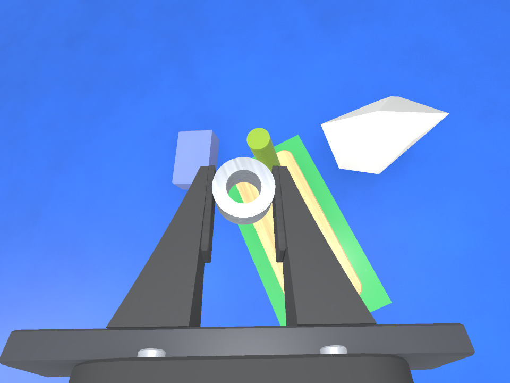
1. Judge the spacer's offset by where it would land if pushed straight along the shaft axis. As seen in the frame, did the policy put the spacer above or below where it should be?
Below
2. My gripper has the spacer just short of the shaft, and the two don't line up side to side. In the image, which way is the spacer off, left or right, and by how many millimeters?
Left, 3.9 mm
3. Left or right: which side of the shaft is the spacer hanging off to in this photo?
left
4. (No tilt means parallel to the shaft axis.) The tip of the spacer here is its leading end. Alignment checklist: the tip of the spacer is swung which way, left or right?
left
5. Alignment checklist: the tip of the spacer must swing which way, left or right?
right
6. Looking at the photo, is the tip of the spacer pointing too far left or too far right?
It's pointing too far left.
